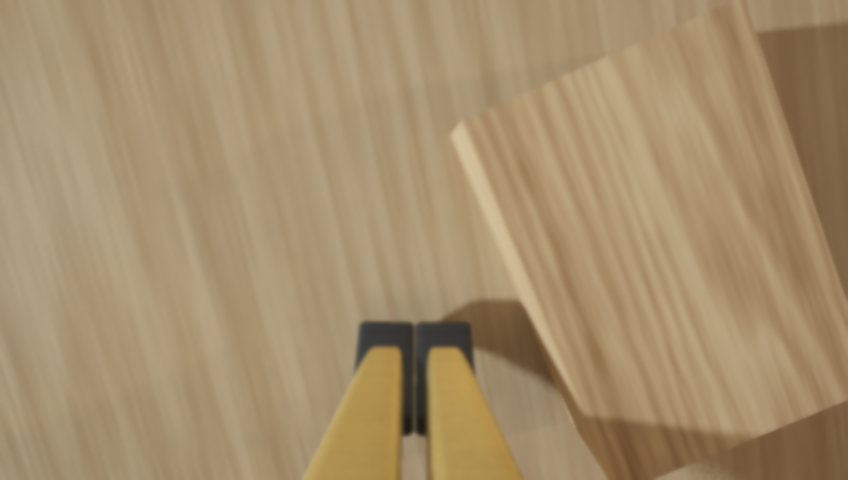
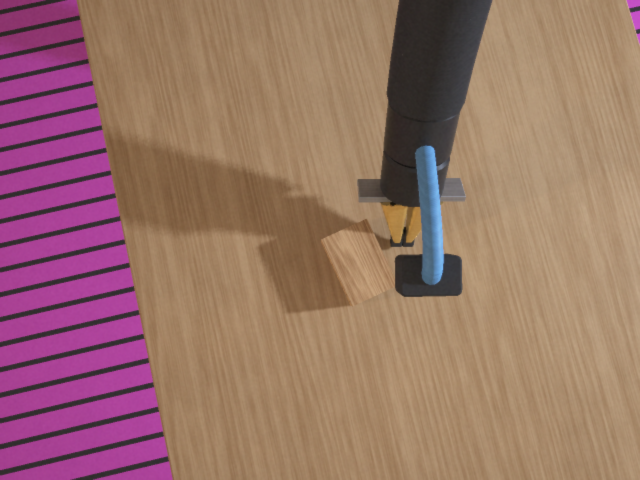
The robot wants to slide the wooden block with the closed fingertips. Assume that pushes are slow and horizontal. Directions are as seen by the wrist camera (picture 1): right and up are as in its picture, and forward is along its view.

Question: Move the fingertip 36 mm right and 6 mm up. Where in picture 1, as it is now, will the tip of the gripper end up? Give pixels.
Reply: (600, 303)

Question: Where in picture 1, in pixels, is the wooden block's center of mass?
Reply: (641, 248)

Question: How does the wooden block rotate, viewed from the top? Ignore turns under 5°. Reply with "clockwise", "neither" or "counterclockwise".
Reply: counterclockwise
